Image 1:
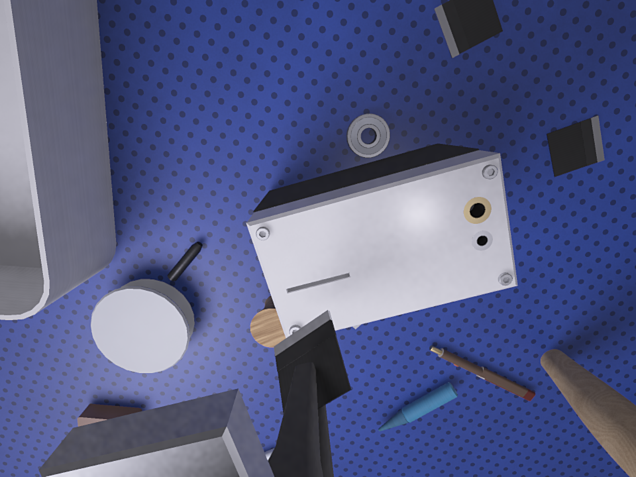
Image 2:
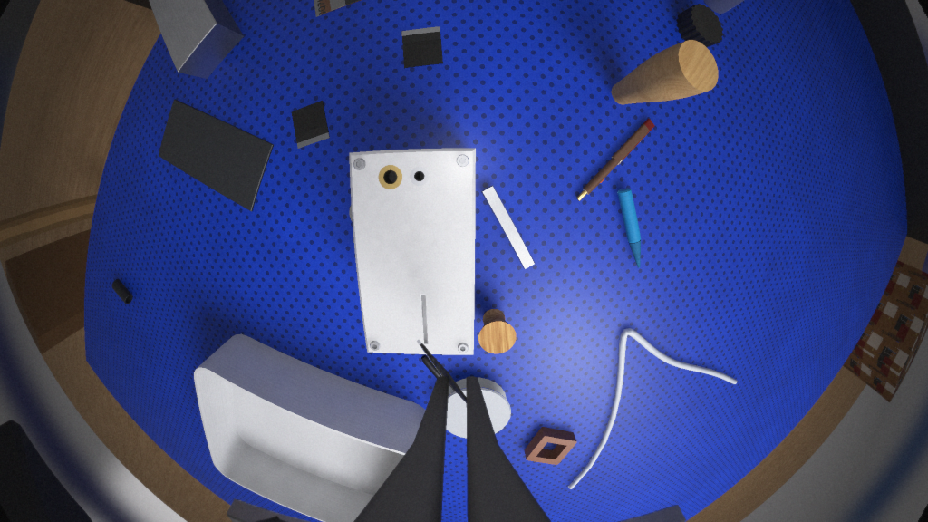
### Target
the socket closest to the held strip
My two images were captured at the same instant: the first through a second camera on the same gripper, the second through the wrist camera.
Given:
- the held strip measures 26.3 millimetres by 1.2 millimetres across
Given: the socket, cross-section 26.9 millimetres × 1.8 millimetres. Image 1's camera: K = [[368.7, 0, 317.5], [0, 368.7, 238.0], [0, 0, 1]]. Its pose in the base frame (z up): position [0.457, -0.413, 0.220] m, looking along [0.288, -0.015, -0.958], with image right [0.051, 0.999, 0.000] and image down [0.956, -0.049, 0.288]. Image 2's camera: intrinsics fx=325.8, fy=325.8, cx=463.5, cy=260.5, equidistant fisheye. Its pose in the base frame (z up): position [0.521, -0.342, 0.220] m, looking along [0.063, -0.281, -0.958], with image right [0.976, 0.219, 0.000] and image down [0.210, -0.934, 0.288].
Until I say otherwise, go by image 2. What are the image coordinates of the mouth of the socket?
(424, 320)

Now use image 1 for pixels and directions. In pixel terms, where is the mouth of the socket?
(318, 282)

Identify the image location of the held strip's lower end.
(300, 329)

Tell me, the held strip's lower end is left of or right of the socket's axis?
Left

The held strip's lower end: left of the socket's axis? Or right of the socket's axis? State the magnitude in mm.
Left, 5.8 mm

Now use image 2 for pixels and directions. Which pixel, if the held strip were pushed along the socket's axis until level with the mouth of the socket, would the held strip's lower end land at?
(436, 334)

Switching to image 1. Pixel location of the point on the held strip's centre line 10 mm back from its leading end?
(305, 354)

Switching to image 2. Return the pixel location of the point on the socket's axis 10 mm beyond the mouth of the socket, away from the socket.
(422, 330)

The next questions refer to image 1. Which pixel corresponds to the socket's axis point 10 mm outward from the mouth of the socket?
(318, 293)

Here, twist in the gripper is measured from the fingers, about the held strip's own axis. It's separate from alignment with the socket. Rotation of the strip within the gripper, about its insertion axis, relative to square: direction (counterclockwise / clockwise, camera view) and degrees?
counterclockwise, 28°

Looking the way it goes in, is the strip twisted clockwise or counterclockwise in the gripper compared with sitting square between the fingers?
It's twisted counterclockwise in the gripper.

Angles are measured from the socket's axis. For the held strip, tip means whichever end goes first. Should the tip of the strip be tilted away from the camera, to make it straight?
Yes

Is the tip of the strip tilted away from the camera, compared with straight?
No

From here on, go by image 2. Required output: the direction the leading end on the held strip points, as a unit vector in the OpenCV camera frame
[-0.47, -0.18, 0.87]

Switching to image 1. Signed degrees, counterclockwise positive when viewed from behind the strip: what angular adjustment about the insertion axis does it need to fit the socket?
-27

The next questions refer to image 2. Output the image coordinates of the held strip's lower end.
(432, 361)

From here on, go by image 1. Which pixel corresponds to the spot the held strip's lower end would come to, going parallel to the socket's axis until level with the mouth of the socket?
(303, 299)

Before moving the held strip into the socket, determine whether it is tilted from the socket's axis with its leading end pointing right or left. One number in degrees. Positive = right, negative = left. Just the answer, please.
-13

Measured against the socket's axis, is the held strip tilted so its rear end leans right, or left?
Right

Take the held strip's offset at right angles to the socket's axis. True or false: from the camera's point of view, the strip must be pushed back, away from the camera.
False

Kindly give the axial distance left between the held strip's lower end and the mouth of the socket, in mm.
23.7 mm

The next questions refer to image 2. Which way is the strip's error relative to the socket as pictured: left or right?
Right

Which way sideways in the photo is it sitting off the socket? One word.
right
